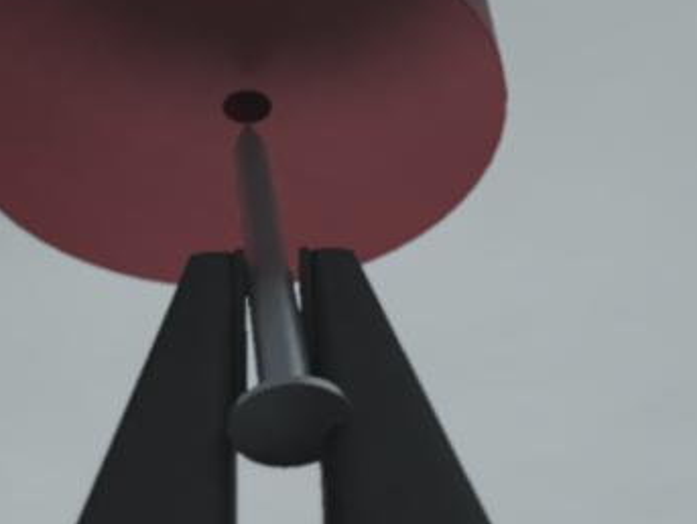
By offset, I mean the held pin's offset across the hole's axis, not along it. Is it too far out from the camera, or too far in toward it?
Too far in toward the camera, 4.4 mm.
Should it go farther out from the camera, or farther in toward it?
Farther out from the camera, 4.4 mm.
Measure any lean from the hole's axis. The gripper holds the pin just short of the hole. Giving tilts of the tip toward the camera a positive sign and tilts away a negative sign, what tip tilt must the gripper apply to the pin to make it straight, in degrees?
+18.0°
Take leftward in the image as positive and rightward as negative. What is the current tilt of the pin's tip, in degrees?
3.9°
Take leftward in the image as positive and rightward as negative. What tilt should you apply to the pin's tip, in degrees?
-3.9°
